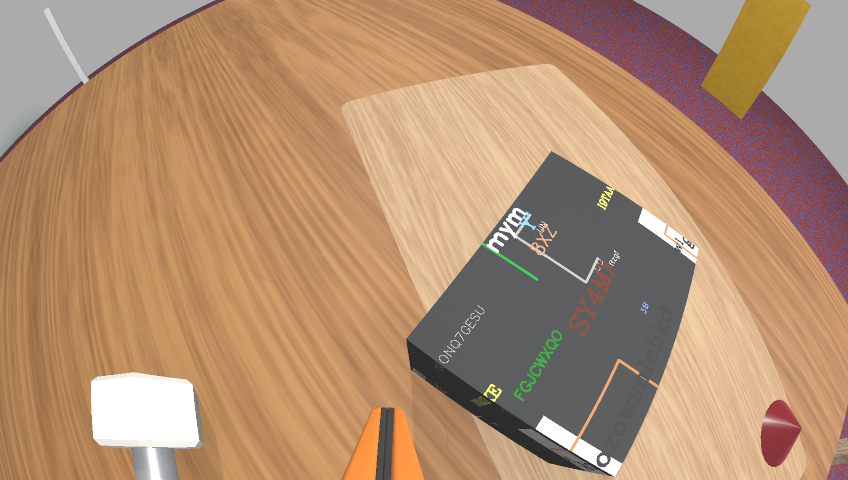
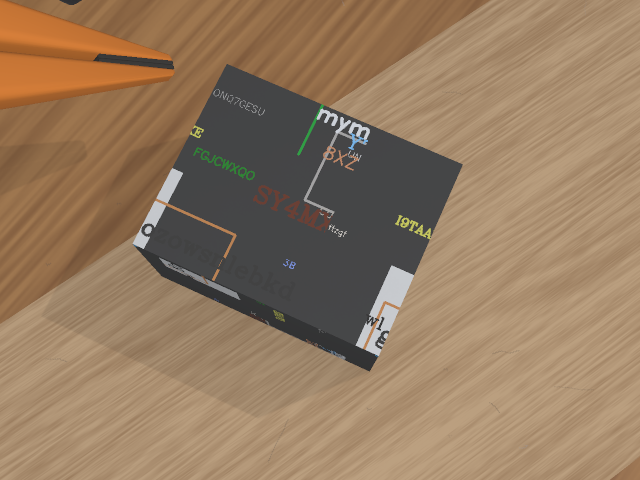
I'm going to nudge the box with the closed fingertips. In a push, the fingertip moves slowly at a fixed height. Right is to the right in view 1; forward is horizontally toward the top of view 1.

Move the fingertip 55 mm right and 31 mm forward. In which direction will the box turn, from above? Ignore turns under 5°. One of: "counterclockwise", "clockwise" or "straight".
straight

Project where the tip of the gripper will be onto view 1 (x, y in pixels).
(543, 321)

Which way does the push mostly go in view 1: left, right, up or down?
right

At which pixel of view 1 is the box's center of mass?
(558, 316)

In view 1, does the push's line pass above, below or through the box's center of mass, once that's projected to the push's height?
Through it

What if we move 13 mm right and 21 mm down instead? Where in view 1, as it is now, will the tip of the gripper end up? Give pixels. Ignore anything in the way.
(426, 414)

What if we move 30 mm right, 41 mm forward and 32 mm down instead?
(464, 322)

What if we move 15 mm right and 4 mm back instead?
(433, 424)

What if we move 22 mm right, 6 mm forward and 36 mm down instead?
(446, 402)
